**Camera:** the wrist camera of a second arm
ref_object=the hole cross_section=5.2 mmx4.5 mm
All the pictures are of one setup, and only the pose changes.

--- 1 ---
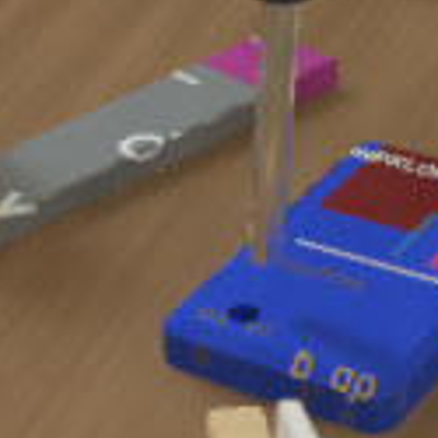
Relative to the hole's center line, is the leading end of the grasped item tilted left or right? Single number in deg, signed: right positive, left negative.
-3

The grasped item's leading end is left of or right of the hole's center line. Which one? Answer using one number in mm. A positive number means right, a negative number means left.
2.9

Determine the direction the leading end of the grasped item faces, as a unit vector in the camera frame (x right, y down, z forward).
[0.07, 0.80, 0.59]

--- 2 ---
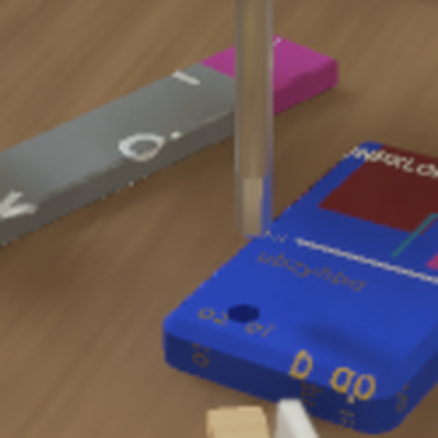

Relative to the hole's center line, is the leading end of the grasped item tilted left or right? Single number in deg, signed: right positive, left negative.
0

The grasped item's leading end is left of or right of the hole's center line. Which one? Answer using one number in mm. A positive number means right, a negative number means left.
1.2

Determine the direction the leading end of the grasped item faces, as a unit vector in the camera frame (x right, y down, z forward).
[0.11, 0.82, 0.57]

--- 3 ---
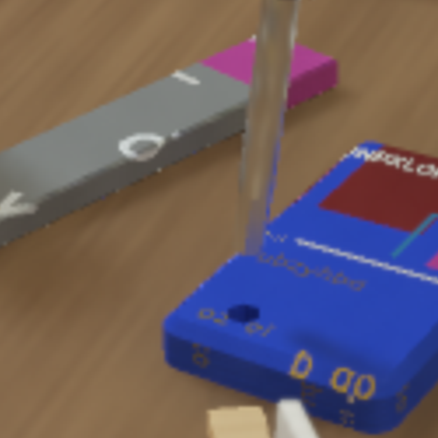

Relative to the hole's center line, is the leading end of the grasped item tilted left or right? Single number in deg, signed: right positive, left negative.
-6

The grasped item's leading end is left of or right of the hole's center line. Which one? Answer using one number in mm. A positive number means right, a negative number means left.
0.5

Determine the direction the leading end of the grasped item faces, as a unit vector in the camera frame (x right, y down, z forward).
[0.01, 0.77, 0.63]

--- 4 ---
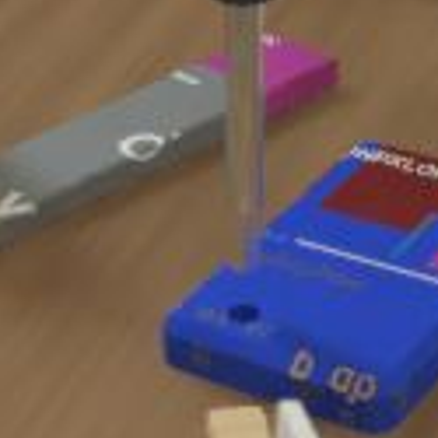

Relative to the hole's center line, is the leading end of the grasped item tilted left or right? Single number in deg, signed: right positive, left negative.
0

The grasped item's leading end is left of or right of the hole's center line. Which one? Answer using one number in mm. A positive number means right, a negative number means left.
0.0

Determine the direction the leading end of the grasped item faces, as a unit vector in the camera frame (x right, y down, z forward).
[0.11, 0.82, 0.57]

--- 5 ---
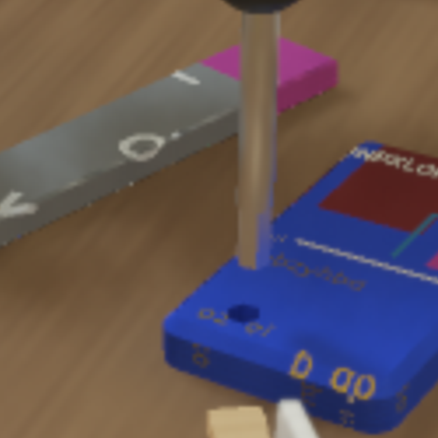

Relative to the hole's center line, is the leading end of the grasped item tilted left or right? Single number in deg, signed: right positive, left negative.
-1

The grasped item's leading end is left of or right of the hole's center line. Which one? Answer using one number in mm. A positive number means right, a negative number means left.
1.3

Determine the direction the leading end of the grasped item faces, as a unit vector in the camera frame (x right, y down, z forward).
[0.10, 0.77, 0.63]

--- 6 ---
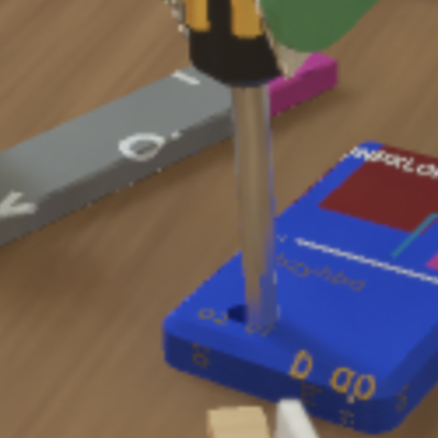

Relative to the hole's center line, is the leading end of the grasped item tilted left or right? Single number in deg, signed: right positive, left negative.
3

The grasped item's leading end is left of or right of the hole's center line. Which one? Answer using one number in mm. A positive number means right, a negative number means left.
2.7

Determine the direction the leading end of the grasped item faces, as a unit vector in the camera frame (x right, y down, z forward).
[0.17, 0.75, 0.64]

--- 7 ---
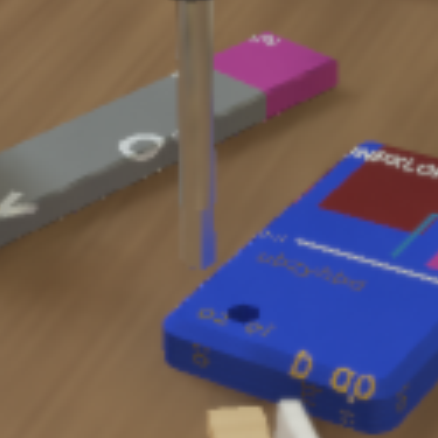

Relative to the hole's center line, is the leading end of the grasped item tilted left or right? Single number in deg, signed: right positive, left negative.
0

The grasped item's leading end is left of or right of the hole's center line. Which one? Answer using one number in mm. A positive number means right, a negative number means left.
-6.5

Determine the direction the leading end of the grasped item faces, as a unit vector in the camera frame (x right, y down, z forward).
[0.11, 0.82, 0.57]

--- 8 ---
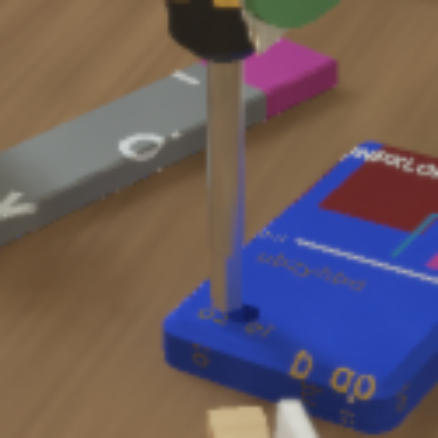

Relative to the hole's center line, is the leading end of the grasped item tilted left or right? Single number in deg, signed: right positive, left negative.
0

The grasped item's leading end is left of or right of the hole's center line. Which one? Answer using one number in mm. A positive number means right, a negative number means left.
-2.5

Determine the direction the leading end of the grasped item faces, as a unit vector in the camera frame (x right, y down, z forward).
[0.12, 0.78, 0.61]
